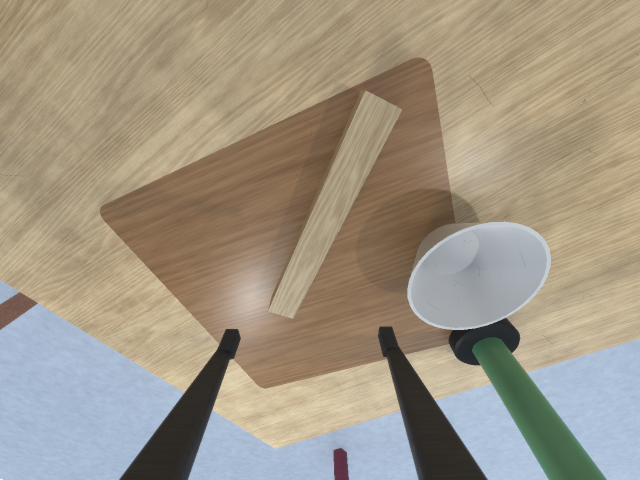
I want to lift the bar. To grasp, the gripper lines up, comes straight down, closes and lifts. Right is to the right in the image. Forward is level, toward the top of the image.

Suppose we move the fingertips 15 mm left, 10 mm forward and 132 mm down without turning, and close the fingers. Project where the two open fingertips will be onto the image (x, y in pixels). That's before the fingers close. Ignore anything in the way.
(259, 225) and (339, 224)

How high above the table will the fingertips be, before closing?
10 mm

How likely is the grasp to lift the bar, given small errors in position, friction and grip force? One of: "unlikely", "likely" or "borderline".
borderline
